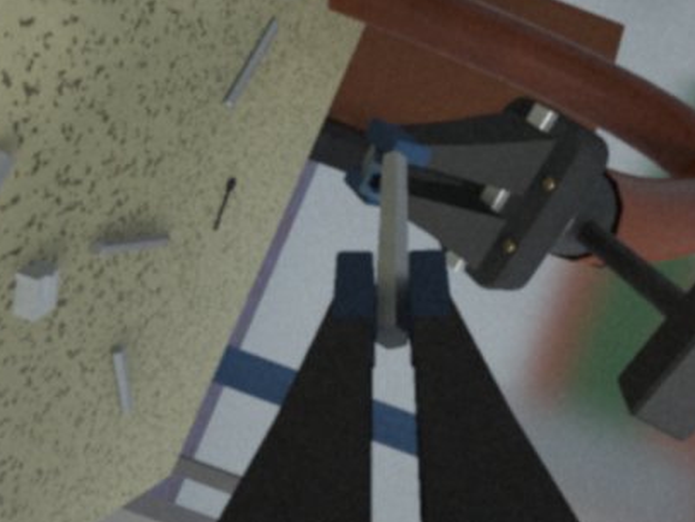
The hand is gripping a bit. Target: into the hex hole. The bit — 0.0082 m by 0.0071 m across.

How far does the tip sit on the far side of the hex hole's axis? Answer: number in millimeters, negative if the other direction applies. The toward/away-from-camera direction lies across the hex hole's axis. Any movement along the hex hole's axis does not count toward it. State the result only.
-11
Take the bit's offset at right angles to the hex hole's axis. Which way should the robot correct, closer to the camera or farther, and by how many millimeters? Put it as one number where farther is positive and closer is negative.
+11 mm
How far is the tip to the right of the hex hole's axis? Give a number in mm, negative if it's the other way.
5
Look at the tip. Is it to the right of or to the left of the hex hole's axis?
Right
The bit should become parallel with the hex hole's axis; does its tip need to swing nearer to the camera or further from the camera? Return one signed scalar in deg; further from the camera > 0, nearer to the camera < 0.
11
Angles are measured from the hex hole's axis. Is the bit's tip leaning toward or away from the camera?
It's leaning toward the camera.
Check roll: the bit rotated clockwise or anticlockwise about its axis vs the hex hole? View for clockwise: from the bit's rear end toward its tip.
Anticlockwise
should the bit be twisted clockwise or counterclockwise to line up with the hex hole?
clockwise
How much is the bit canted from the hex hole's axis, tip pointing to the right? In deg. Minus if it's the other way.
1
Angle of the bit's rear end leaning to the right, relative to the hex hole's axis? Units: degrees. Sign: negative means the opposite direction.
-1
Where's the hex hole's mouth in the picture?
(379, 183)
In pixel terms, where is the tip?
(394, 161)
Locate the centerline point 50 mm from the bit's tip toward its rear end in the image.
(392, 256)
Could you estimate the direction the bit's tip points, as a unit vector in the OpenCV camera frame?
[0.02, -0.57, 0.82]
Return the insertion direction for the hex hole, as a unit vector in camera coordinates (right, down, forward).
[0.00, -0.41, 0.91]
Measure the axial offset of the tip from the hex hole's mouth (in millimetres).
9 mm
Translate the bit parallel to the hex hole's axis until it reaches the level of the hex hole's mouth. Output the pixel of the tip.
(393, 153)
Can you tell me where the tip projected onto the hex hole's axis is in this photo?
(379, 192)
